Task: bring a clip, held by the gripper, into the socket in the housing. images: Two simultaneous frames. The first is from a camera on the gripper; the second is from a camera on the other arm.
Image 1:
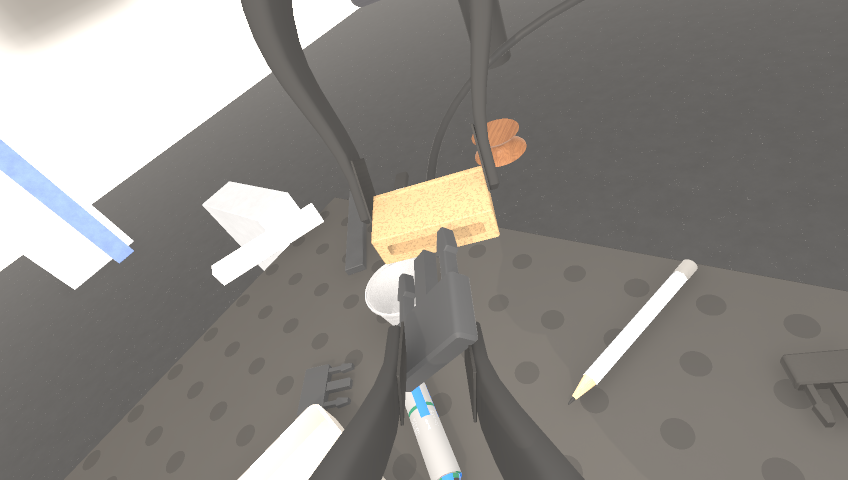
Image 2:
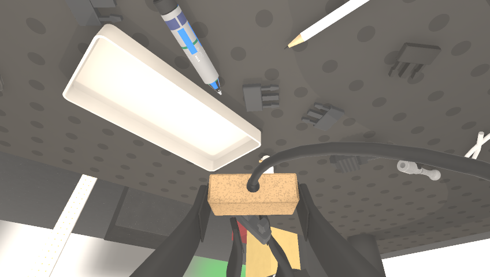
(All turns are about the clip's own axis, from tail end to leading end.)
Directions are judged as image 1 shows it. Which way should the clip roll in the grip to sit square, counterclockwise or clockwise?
Counterclockwise

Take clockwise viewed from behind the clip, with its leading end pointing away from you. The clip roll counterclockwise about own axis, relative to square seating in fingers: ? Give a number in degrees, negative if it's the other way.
-32
